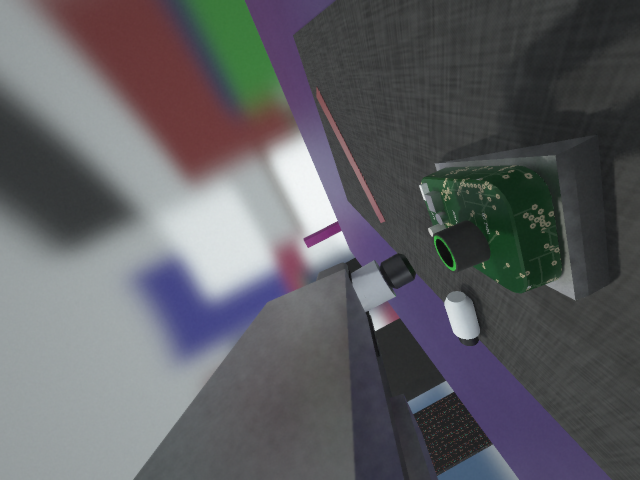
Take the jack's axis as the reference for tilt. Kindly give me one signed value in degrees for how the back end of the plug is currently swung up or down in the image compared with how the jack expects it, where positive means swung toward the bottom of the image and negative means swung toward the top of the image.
+6°
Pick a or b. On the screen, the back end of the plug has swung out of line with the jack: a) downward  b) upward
a
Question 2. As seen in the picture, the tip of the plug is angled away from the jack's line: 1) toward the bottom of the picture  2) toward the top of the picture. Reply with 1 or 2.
2
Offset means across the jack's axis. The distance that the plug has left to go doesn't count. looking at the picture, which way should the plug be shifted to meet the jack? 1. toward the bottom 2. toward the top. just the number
1
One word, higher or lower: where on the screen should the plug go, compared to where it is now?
lower
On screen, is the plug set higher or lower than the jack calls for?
higher
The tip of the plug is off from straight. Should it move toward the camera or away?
away
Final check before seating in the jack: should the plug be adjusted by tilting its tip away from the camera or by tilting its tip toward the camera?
It should be adjusted by tilting its tip 7° away from the camera.
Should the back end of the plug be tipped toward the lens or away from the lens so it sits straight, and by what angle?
Toward the lens, 7°
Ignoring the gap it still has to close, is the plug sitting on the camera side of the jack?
Yes
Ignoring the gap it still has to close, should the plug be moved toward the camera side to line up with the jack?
No
